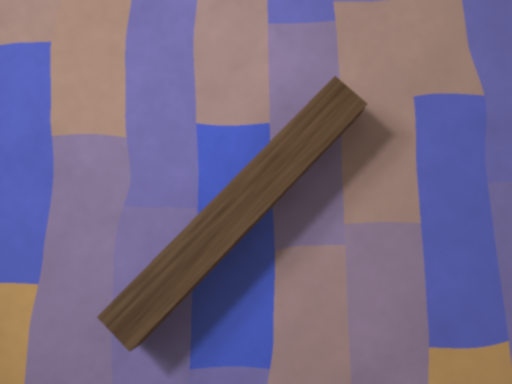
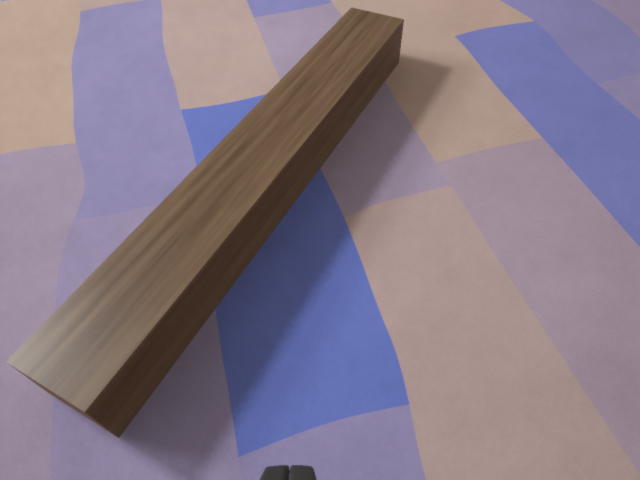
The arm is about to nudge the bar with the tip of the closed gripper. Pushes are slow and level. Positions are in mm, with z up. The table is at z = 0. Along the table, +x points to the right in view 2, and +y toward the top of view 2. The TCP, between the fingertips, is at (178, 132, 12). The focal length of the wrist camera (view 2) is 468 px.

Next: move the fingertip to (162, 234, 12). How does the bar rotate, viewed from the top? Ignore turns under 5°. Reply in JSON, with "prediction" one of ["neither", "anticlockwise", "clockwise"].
{"prediction": "clockwise"}

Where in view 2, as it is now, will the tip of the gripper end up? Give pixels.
(258, 176)

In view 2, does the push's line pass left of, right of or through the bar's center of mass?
Left of it
